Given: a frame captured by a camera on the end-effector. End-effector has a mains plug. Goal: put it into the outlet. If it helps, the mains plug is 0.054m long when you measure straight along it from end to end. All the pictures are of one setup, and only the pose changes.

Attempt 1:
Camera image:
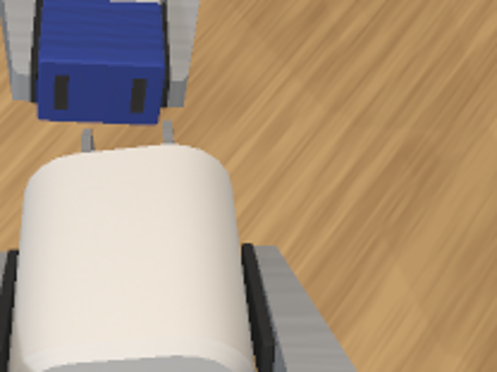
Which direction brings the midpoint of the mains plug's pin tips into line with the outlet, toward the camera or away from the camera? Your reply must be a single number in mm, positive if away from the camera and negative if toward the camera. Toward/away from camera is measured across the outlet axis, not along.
-2.5
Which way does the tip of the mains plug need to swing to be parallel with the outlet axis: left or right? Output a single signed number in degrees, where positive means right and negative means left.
-0.1
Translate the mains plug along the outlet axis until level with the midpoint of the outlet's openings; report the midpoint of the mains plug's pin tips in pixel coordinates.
[128, 106]
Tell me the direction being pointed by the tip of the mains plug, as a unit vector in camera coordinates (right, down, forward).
[0.03, -0.72, 0.69]

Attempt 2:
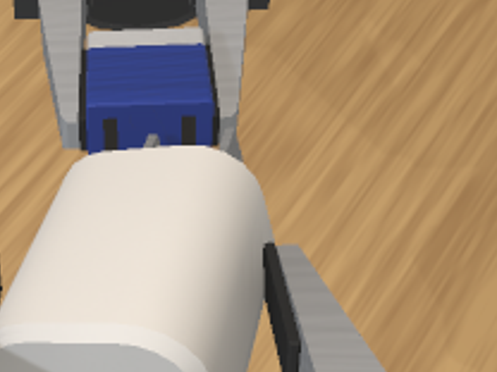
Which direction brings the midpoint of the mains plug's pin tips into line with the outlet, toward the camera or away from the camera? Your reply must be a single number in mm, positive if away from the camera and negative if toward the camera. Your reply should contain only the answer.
0.2
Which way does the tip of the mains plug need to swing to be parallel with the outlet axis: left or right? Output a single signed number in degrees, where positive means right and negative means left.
-16.3
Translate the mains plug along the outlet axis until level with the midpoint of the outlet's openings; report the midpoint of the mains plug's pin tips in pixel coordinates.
[194, 130]
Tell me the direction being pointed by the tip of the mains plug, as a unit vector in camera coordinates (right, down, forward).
[0.31, -0.68, 0.67]

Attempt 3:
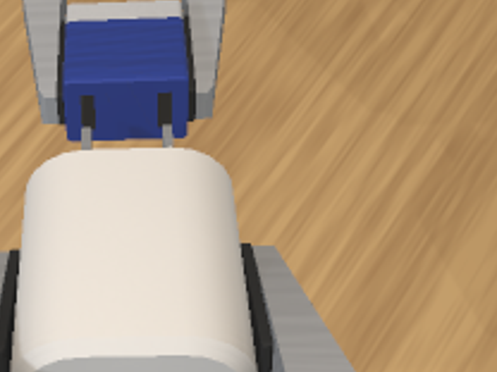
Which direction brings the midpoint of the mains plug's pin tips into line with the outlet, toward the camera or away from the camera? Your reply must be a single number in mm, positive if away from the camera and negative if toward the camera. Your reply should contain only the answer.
0.0
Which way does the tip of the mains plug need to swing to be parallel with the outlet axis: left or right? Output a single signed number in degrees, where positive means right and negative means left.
0.0
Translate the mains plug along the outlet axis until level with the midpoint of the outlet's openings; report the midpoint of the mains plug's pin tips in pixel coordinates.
[126, 111]
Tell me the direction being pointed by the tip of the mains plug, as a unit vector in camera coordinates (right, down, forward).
[0.03, -0.71, 0.70]

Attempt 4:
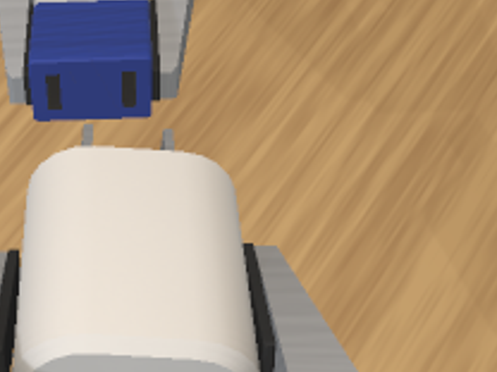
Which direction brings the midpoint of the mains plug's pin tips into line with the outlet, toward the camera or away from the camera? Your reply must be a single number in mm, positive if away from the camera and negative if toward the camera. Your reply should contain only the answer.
-1.0
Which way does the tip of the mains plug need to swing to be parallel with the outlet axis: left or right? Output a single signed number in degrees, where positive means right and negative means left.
0.0
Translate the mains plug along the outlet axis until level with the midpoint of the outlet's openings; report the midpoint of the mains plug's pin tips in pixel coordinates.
[125, 95]
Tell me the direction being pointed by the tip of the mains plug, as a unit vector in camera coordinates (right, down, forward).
[0.03, -0.71, 0.70]

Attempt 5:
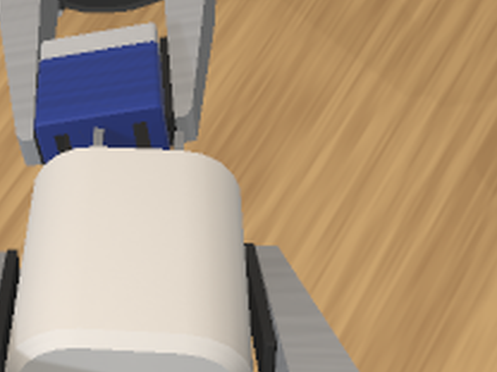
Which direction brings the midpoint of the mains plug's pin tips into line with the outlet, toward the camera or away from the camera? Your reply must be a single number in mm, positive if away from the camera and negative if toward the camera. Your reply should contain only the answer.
0.6
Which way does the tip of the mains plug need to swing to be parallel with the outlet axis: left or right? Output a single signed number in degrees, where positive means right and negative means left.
-2.8
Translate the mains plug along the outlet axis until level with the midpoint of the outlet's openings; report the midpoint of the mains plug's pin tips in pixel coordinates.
[138, 142]
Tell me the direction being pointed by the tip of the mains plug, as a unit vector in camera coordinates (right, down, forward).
[0.08, -0.70, 0.71]

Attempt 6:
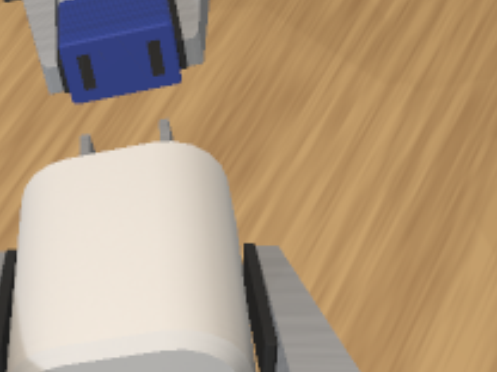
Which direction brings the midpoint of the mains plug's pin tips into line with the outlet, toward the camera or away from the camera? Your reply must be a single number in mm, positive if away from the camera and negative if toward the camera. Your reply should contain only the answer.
0.4
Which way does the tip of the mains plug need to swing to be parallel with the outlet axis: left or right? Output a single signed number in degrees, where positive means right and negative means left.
-2.7
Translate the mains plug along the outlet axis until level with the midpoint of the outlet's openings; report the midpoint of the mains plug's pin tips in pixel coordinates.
[120, 63]
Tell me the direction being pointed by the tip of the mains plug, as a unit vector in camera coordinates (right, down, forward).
[0.03, -0.71, 0.70]

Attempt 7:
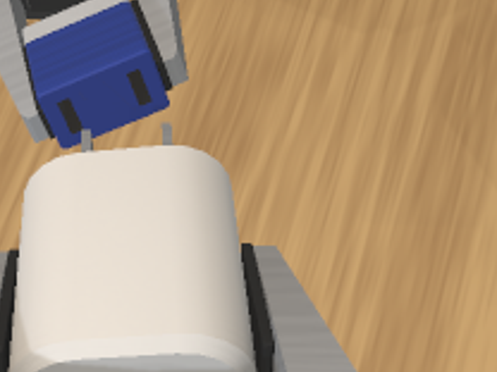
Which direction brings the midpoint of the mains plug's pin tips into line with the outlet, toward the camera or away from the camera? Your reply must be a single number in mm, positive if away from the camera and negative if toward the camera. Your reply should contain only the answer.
0.3
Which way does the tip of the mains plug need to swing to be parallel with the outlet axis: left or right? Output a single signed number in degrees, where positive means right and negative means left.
-10.5
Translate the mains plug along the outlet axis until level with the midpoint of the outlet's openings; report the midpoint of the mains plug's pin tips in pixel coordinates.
[113, 97]
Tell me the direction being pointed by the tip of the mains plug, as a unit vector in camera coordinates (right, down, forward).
[0.03, -0.71, 0.70]

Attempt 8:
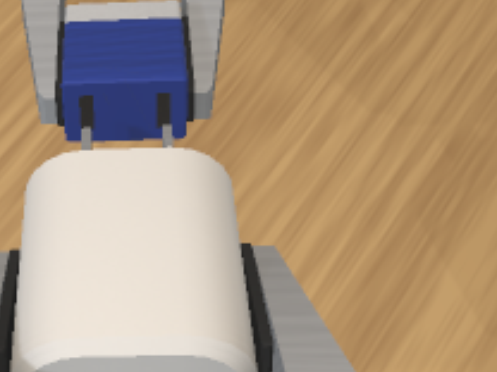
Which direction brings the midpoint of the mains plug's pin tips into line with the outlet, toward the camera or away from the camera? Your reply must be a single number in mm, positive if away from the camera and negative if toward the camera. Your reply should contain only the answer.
-0.1
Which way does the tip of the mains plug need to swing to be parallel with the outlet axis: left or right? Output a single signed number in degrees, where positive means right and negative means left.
0.0
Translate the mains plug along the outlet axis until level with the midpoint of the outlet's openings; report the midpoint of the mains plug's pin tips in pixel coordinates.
[126, 112]
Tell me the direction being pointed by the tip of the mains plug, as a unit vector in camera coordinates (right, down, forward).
[0.03, -0.71, 0.70]
